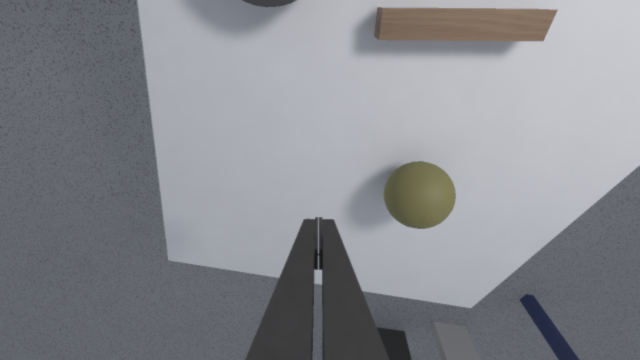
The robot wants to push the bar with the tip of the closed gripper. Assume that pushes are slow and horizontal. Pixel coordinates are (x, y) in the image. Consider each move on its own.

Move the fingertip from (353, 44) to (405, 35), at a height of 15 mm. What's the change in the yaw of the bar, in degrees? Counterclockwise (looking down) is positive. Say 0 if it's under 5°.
0

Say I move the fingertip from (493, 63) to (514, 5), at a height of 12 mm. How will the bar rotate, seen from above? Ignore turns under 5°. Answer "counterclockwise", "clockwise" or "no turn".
counterclockwise

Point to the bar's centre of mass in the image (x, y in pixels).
(459, 24)
